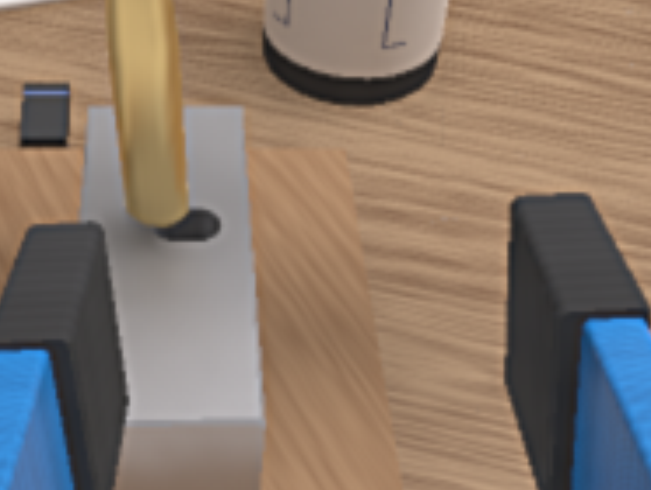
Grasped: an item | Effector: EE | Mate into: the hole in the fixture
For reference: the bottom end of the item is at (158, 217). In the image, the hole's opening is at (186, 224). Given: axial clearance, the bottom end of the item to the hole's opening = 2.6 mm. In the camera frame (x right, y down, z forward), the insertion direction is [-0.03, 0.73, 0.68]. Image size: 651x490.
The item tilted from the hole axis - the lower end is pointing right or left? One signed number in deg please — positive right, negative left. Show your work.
Lower end at (158, 217)
50 mm back along its center line: (143, 49)
If it were straight, that would be at (155, 45)
The difference has a component of 11.9 px left
At about 4.76 px/mm, that's 11.9 / 4.76 = 2.5 mm
Its top leans asin(2.5 / 50) = 3° that way, so its lower end points right
Final answer: +3
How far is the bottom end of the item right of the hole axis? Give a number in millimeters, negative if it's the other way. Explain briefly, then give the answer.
Lower end at (158, 217), hole at (186, 224)
Gap along the axis ≈ 2.6 mm
Pushed straight in, it lands at (158, 225)
Its miss has a component of 28.2 px left
Scale that way ≈ 4.14 px/mm
Offset = 28.2 / 4.14 = 6.8 mm
Final answer: -6.8
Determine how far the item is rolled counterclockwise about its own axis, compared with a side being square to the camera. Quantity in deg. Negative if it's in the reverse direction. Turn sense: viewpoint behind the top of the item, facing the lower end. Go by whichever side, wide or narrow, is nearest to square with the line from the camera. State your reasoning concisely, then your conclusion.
Across its lower end, its midline runs from (139, 216) to (177, 219)
Square to the camera, that would run from (139, 219) to (177, 215)
So it's rolled about 14° clockwise
Final answer: -14
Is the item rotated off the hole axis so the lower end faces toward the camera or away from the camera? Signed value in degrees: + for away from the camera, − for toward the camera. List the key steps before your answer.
Lower end at (158, 217)
50 mm back along its center line: (143, 49)
If it were straight, that would be at (155, 45)
The difference has a component of 3.1 px toward the camera
At about 2.76 px/mm, that's 3.1 / 2.76 = 1.1 mm
Its top leans asin(1.1 / 50) = 1° that way, so its lower end points away from the camera
Final answer: +1
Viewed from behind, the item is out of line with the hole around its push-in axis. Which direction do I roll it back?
Counterclockwise
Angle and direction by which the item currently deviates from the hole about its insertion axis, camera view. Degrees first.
10° clockwise
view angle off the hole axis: 46°
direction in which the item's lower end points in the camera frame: [0.02, 0.71, 0.70]
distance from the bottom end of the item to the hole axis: 6.8 mm
